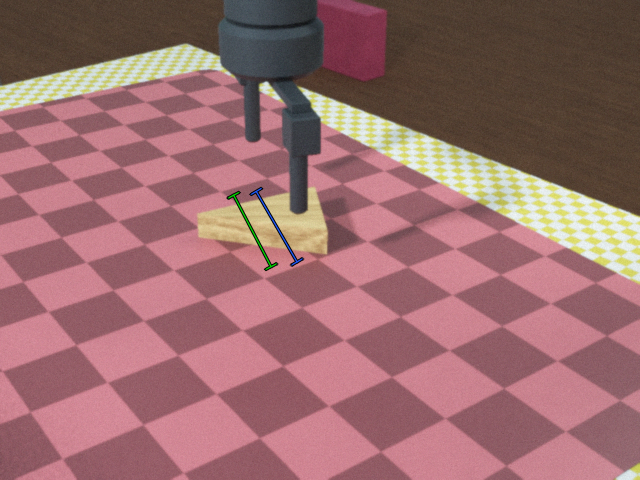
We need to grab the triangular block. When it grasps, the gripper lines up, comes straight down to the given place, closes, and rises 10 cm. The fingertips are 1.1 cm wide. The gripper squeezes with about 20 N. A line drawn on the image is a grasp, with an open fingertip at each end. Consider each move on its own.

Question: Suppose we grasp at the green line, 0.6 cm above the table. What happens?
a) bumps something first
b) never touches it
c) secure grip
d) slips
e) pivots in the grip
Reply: c

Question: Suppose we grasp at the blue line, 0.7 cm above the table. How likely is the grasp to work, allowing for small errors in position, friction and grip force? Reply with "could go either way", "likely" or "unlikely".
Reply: likely
